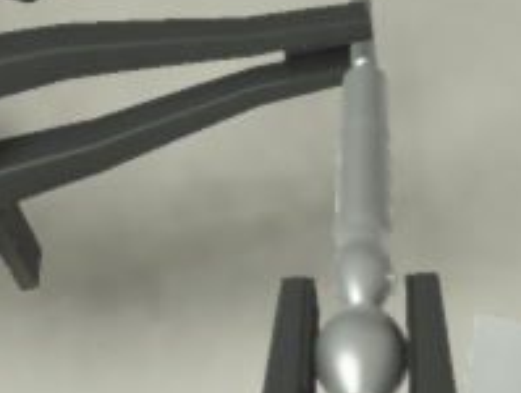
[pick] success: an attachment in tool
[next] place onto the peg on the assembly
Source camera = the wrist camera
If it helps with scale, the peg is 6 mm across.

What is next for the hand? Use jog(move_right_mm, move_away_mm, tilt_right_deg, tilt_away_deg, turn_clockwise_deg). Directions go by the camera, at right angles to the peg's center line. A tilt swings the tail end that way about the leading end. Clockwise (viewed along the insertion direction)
jog(0.0, 3.6, 3, 0, 0)

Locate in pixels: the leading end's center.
[365, 82]

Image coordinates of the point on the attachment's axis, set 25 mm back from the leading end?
[364, 155]

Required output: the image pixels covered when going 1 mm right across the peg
4.3

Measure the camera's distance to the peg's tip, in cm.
20.2 cm

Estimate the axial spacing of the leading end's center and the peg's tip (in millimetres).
10 mm

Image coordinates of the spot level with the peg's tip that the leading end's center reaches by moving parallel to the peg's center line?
[363, 57]

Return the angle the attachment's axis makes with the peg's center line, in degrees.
3°

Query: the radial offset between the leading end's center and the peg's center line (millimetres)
4 mm
